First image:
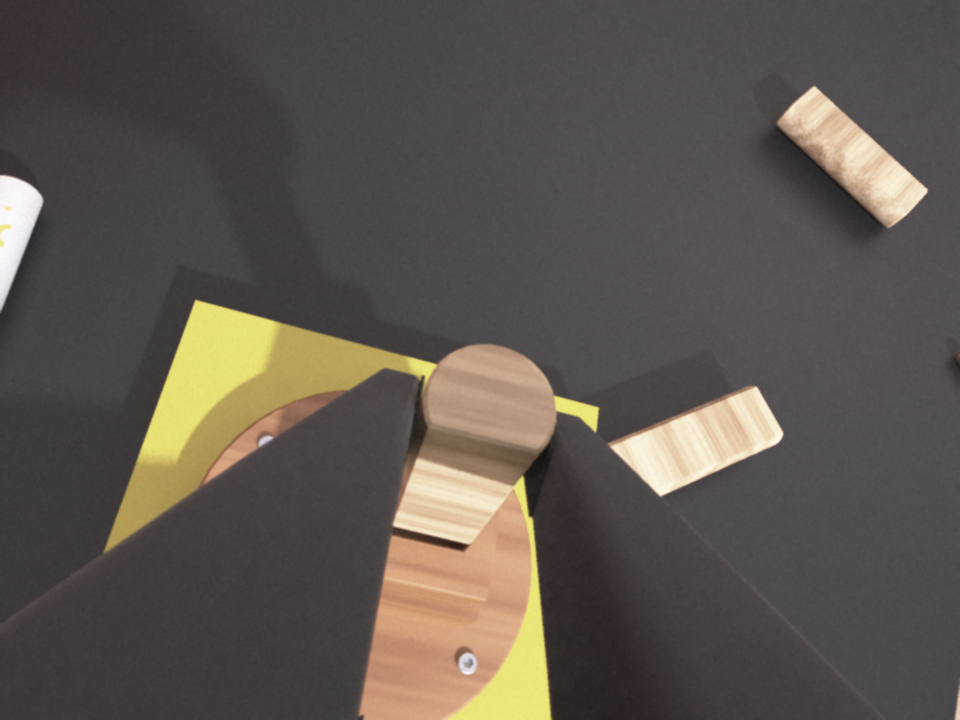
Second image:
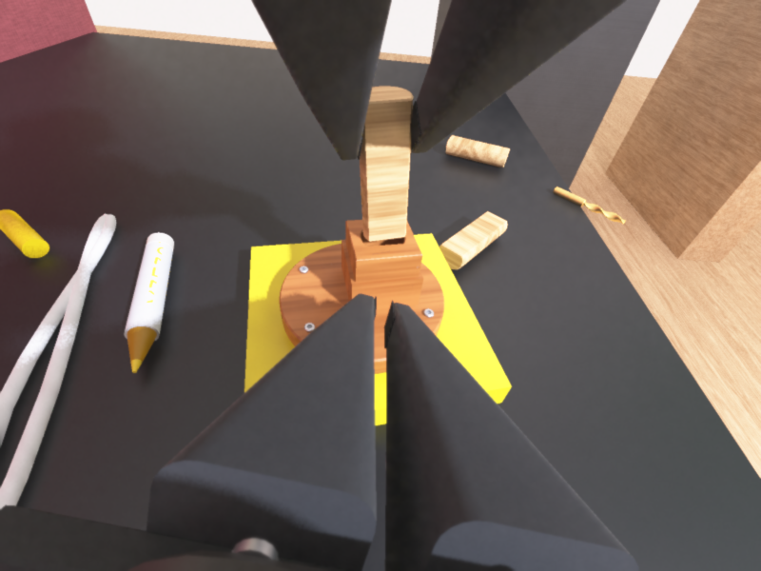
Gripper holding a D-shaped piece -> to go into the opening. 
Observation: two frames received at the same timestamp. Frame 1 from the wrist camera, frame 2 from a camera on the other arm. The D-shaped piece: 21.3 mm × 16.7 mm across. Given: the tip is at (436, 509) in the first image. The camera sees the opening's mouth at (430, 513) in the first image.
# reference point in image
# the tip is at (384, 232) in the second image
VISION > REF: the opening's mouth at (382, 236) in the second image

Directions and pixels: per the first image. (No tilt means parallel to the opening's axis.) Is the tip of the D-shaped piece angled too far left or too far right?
Too far right
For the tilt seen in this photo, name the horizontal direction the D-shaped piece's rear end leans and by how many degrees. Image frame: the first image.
Left, 5°
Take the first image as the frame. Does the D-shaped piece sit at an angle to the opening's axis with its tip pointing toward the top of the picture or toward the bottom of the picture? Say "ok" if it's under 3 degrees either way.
ok
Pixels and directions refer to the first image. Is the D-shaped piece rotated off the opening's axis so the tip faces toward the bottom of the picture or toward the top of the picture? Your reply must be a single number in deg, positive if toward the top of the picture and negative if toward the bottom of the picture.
-1
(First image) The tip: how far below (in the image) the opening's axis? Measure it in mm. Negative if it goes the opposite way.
-1
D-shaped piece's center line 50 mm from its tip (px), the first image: (475, 433)
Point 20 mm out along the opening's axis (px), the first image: (450, 489)
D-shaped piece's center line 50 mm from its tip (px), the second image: (384, 131)
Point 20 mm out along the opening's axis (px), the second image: (386, 201)
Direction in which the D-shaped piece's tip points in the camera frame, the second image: [0.01, 0.70, 0.72]
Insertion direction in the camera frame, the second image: [-0.07, 0.71, 0.70]
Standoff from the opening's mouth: 2 mm
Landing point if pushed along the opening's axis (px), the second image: (384, 235)
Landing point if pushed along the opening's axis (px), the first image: (434, 511)
